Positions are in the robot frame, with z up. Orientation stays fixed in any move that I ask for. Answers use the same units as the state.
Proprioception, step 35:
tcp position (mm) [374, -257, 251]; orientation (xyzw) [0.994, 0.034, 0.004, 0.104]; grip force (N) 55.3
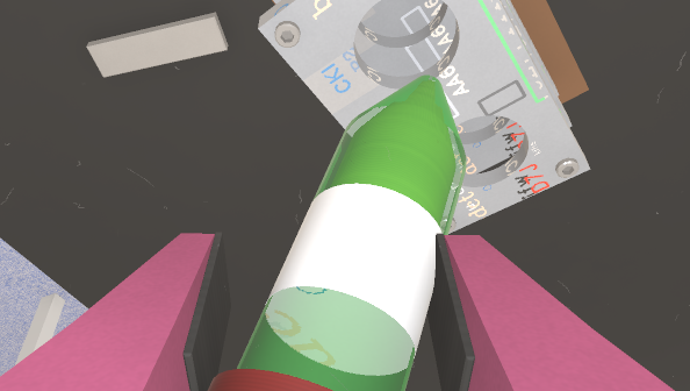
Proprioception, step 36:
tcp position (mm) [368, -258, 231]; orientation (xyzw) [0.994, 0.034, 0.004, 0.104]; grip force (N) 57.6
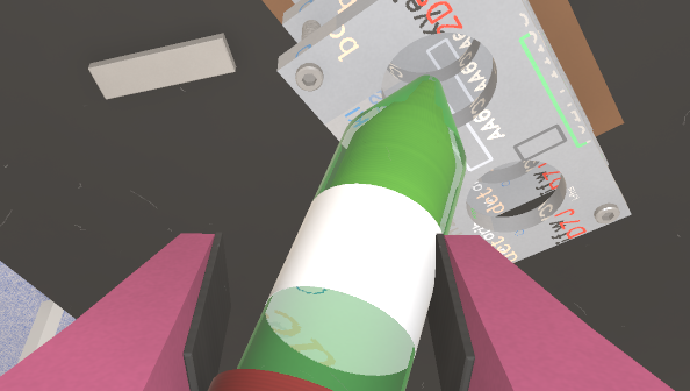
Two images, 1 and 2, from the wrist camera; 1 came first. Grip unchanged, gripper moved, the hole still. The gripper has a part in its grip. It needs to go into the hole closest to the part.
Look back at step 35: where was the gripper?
[374, -257, 251]
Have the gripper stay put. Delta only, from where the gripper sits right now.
[0, 0, 0]
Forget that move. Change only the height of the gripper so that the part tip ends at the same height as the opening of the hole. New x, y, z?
[368, -258, 223]
